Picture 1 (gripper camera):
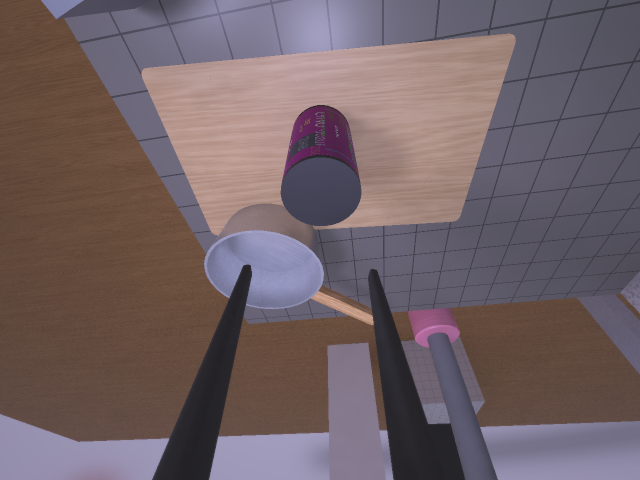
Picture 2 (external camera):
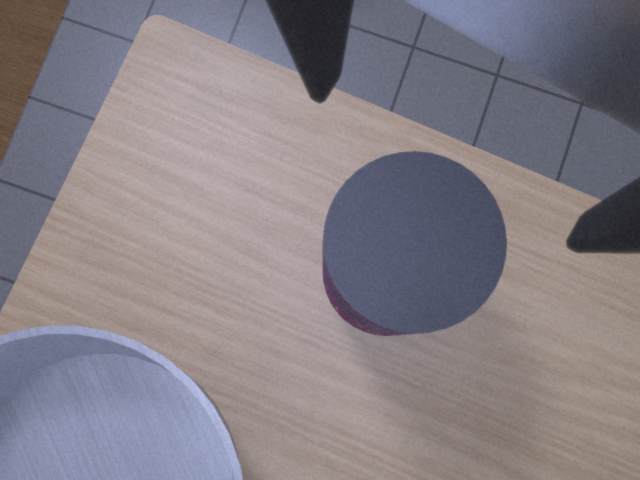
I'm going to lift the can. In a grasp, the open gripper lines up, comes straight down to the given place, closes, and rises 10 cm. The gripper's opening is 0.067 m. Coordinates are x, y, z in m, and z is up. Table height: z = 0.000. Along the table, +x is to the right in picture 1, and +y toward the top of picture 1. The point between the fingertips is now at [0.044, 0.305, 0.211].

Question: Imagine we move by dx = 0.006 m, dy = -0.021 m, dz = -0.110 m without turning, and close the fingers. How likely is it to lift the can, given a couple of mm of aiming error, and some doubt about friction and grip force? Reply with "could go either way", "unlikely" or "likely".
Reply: could go either way

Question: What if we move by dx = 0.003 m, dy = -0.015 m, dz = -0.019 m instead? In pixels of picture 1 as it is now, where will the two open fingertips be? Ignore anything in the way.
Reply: [265, 262] and [367, 266]

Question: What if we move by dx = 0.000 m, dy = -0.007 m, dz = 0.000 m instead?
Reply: [253, 277] and [367, 281]

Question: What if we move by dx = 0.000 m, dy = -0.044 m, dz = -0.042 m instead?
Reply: [270, 267] and [355, 270]

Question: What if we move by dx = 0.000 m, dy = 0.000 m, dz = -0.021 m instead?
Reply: [257, 244] and [364, 248]
